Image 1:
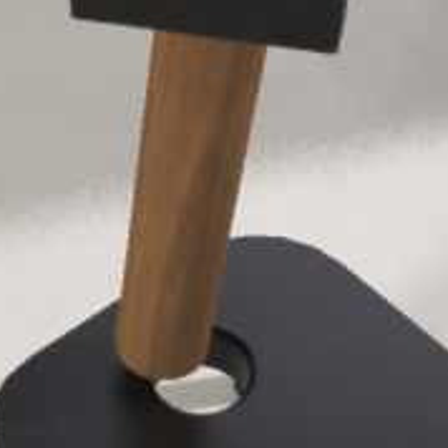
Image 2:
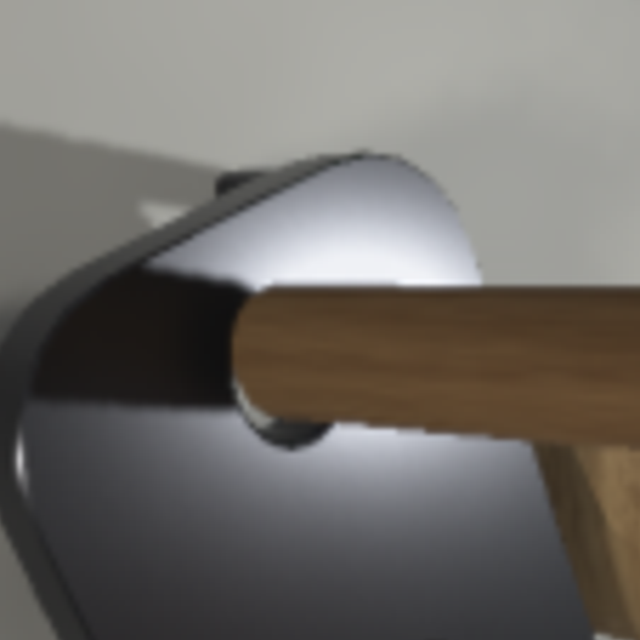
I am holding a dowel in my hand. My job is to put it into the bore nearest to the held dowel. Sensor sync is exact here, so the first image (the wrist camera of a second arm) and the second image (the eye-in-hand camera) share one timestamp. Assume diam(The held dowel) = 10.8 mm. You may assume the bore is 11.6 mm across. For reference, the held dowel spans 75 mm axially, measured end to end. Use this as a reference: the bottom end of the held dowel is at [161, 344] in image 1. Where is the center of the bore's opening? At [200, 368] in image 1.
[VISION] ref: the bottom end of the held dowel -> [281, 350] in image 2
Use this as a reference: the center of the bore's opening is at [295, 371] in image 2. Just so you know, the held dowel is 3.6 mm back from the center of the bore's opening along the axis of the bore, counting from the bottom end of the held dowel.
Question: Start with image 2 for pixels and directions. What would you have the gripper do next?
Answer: Swing the dowel's tail end 5° toward the viewer, pivoting on its leading end. Move the dowel 1.6 mm toward the bottom of the picture and 4.5 mm away from the viewer. Then guide it straight in.
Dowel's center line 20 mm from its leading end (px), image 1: [181, 222]
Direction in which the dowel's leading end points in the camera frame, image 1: [-0.10, 0.62, 0.78]
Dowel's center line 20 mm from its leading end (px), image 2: [469, 360]
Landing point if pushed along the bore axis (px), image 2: [255, 347]
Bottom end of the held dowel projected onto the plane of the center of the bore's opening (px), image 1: [160, 363]

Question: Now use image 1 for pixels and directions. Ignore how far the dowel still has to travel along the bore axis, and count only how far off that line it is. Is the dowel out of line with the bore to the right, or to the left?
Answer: left

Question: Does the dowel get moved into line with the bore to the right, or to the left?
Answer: right
